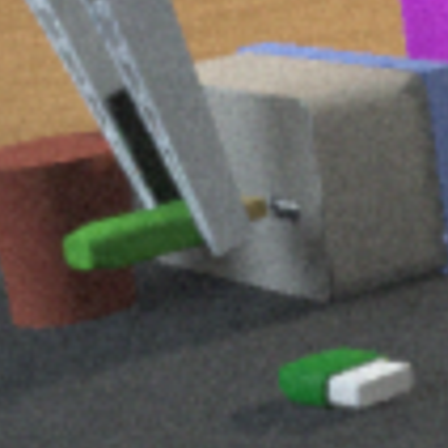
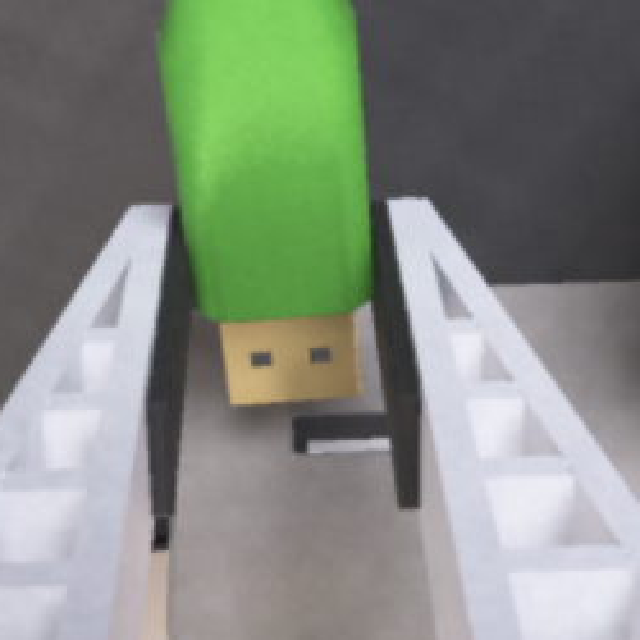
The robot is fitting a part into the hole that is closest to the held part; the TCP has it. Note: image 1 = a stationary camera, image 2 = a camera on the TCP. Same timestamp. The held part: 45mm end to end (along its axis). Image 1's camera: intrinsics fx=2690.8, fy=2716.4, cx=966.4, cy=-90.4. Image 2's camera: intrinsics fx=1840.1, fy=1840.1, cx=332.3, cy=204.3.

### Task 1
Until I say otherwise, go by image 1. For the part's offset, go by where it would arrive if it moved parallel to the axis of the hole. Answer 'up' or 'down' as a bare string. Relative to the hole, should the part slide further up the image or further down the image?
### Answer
down

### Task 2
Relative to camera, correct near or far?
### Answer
Far

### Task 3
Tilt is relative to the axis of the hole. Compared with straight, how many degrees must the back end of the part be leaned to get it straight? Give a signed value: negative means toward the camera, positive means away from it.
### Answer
+3°

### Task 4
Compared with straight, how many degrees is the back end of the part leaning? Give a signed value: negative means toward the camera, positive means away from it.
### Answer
-3°
